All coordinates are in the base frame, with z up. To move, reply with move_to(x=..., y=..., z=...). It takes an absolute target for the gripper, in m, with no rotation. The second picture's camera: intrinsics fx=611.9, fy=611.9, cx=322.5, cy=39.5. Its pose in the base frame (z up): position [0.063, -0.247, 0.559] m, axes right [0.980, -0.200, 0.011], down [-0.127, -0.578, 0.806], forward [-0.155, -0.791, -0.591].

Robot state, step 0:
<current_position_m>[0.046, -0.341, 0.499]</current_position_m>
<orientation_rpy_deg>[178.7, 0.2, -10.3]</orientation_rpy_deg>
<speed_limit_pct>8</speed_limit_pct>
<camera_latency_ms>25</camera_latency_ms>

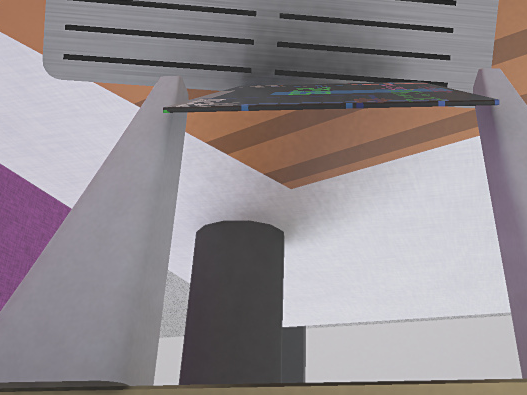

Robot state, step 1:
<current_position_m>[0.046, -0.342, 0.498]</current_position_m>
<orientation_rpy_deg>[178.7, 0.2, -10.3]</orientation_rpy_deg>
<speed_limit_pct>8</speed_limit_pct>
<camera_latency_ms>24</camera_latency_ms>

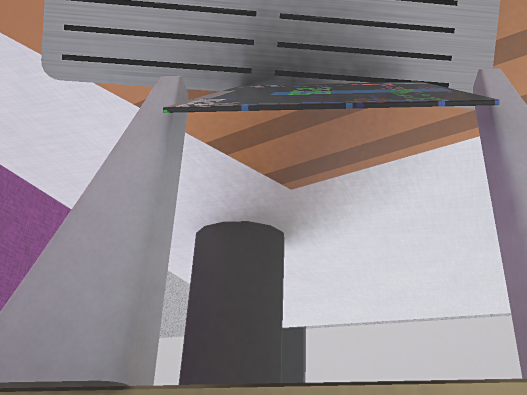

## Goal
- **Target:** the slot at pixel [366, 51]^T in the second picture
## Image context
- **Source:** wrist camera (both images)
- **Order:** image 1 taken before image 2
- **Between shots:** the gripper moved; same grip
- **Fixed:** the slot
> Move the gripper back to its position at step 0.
move_to(x=0.046, y=-0.341, z=0.499)
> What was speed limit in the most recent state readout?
8%
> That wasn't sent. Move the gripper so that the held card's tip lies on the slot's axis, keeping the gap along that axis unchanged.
move_to(x=0.058, y=-0.339, z=0.490)
